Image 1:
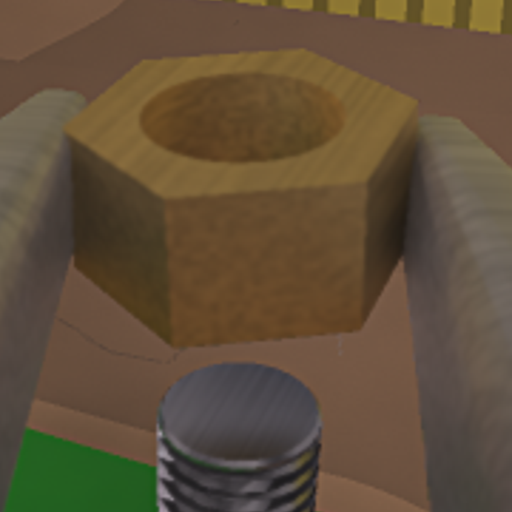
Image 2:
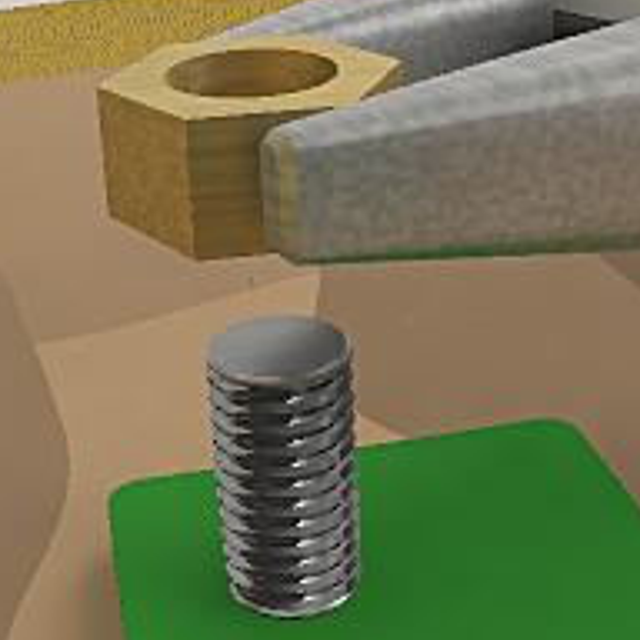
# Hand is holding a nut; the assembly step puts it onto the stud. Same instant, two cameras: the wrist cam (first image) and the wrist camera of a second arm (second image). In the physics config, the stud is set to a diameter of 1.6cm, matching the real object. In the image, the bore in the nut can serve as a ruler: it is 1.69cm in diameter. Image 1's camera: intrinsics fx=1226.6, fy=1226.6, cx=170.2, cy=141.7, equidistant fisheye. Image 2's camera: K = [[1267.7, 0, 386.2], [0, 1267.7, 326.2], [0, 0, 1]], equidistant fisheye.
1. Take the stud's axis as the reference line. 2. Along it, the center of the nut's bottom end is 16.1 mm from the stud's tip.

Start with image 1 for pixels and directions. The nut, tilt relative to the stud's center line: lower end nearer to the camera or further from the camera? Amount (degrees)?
0 degrees

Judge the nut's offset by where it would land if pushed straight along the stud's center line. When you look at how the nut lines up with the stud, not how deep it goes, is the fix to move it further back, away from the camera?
No

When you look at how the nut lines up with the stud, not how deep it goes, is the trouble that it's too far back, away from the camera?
Yes

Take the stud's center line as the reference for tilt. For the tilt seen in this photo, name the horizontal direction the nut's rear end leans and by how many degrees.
Left, 2°
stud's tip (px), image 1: (240, 409)
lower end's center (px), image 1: (245, 256)
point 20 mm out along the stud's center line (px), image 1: (246, 225)
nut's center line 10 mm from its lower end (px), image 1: (243, 153)
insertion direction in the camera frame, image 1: [0.01, 0.89, 0.46]
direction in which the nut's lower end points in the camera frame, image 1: [0.05, 0.89, 0.45]
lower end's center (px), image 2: (256, 202)
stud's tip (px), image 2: (277, 344)
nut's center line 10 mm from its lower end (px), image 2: (252, 107)
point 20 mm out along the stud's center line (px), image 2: (265, 163)
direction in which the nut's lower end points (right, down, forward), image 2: [0.00, 0.88, 0.47]
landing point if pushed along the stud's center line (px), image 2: (266, 347)
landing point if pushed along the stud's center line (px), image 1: (240, 400)
